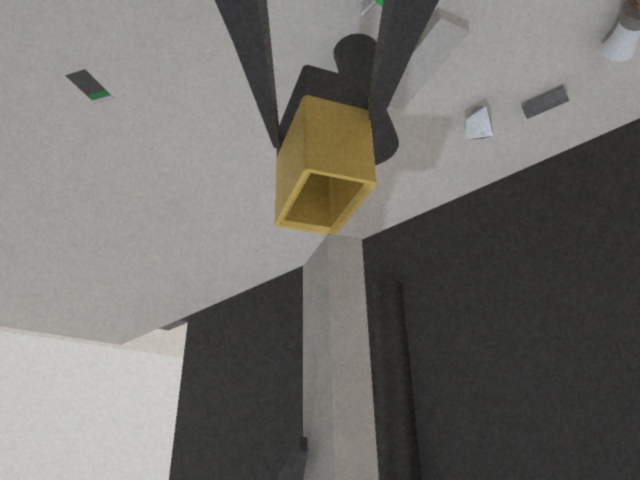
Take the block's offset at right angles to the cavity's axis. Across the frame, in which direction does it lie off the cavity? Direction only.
right

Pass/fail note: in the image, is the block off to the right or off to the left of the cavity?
Off to the right

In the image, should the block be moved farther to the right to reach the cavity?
No

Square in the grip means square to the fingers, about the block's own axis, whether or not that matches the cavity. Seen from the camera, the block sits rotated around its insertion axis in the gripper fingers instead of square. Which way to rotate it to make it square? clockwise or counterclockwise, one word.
counterclockwise
